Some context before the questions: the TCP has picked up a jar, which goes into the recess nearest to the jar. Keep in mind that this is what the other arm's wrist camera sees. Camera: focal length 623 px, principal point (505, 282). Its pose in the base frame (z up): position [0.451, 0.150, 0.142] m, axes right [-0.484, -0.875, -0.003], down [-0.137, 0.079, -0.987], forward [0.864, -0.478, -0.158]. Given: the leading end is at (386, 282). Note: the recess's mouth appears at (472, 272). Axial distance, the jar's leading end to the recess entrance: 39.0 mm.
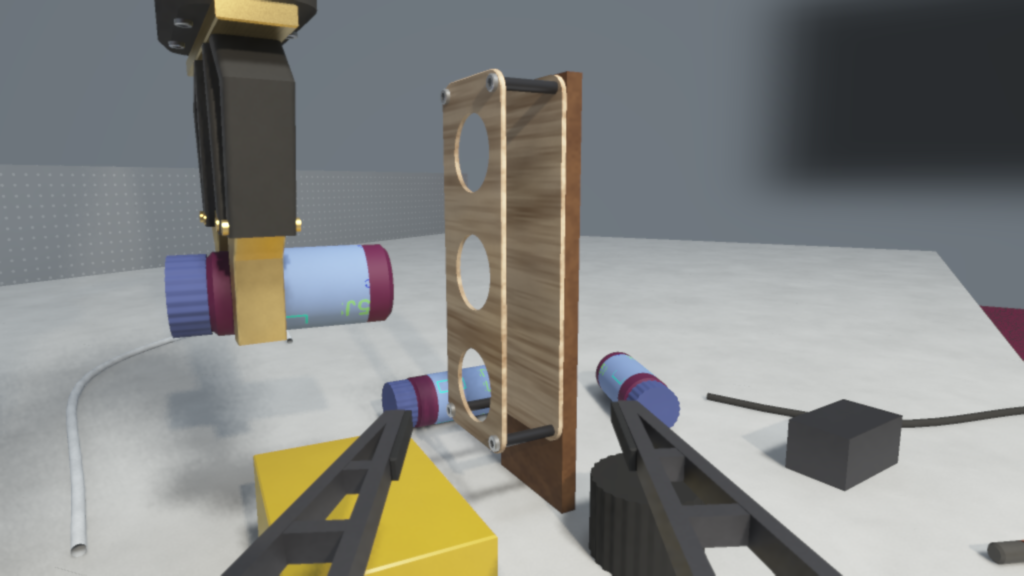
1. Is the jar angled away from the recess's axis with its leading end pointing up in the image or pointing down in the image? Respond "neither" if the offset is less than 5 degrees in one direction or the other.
neither
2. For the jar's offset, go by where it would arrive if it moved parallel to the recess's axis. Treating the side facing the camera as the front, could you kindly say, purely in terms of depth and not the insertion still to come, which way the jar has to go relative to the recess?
Toward the back
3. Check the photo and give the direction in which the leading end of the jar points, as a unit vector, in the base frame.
[-0.10, -0.99, 0.00]
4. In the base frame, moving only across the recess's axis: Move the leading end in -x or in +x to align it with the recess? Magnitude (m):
+x, 0.005 m
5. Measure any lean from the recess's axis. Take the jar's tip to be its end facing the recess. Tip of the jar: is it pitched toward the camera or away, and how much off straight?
Toward, 6°
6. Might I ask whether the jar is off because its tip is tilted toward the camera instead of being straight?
Yes
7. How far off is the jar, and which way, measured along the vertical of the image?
1 mm toward the bottom
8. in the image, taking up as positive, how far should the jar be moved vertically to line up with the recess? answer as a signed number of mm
+1 mm
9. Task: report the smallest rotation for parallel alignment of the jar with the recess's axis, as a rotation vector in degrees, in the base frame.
[0, 0, 6]
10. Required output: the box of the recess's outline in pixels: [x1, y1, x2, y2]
[456, 234, 489, 310]
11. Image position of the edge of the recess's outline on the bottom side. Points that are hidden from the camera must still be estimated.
(475, 310)
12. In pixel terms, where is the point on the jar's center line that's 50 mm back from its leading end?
(245, 291)
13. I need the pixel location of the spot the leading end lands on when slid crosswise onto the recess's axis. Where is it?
(382, 279)
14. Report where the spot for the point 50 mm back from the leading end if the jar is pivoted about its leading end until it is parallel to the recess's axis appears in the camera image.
(246, 293)
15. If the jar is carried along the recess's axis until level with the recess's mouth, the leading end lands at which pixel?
(477, 274)
